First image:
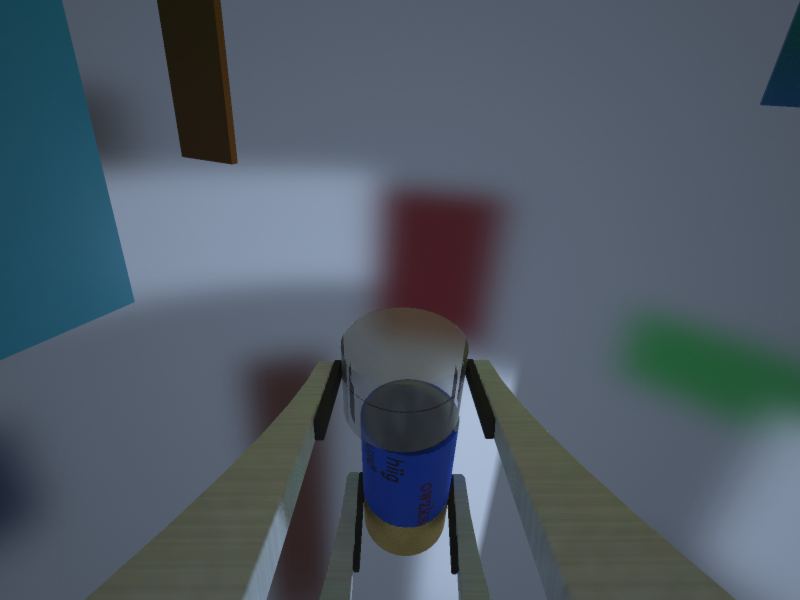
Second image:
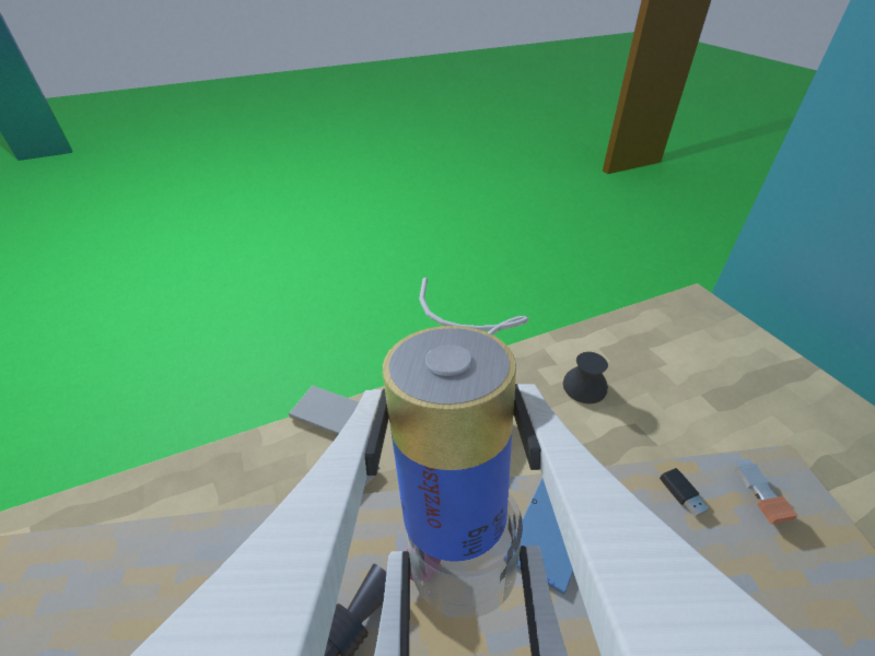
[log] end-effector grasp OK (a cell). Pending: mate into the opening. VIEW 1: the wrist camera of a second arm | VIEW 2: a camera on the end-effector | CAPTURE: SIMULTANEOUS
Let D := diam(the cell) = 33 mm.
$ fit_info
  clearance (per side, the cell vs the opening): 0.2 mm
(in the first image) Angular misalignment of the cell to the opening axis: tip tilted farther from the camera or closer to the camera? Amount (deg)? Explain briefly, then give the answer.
Tip at [409, 413]
50 mm back along its center line: [405, 499]
If it were straight, that would be at [403, 502]
The difference has a component of 3.6 px farther from the camera
At about 2.34 px/mm, that's 3.6 / 2.34 = 1.5 mm
Its tail end leans asin(1.5 / 50) = 2° that way, so its tip points closer to the camera
So: 2 deg closer

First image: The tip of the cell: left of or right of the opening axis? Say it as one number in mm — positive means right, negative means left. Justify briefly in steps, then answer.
Tip at [409, 413], opening at [401, 405]
Gap along the axis ≈ 3.9 mm
Pushed straight in, it lands at [410, 405]
Its miss has a component of 8.8 px right
Scale that way ≈ 3.05 px/mm
Offset = 8.8 / 3.05 = 2.9 mm
So: 2.9
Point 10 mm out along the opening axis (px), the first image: [400, 426]
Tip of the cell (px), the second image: [454, 512]
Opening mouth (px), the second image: [464, 519]
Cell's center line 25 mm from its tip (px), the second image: [452, 459]
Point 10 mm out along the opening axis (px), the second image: [464, 501]
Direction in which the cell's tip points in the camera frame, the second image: [0.05, 0.83, 0.56]
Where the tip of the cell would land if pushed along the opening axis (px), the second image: [455, 519]

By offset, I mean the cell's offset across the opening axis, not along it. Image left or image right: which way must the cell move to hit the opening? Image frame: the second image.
Image right

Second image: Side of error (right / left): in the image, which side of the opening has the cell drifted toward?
Left

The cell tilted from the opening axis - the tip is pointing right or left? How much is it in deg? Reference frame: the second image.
1 deg right

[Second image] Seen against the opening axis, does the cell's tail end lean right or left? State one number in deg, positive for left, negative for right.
1
